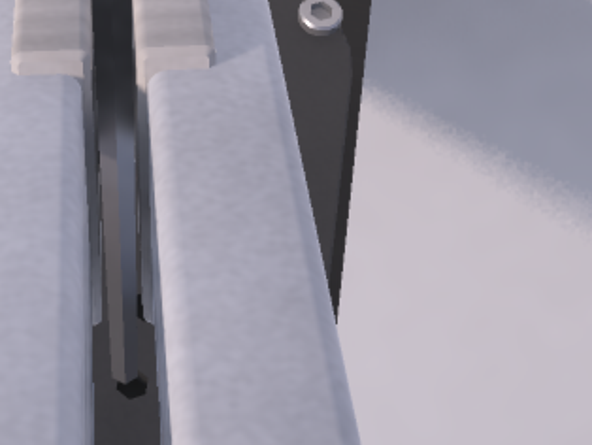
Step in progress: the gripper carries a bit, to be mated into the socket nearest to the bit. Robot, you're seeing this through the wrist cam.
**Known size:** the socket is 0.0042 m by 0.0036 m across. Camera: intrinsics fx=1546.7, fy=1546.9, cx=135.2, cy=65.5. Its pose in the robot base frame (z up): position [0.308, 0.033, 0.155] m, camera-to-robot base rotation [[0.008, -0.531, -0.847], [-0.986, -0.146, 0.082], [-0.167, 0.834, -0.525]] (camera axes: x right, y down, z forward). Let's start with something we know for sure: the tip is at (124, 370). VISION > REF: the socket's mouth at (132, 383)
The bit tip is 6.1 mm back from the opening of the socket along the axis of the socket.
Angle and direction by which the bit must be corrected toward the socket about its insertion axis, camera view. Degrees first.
12° clockwise
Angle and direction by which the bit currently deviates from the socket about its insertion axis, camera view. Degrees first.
12° counterclockwise
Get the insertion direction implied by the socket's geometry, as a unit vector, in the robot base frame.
[-1.00, 0.05, 0.00]
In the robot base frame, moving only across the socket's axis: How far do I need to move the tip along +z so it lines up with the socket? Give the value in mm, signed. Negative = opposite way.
-0.9
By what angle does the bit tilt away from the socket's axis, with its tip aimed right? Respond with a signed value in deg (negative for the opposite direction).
4
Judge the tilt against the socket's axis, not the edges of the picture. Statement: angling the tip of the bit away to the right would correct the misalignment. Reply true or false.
false
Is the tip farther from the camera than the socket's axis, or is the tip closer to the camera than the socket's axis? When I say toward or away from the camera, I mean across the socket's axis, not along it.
Closer
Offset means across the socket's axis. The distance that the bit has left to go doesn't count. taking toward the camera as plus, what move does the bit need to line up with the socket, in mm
-0.9 mm
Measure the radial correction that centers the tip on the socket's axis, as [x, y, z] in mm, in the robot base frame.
[-0.1, -1.1, -0.9]
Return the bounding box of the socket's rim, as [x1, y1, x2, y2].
[116, 368, 148, 399]
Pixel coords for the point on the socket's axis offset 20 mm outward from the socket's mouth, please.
(142, 319)
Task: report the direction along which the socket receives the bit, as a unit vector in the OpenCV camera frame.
[-0.06, 0.52, 0.85]
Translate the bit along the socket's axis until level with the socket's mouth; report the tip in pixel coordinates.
(122, 388)
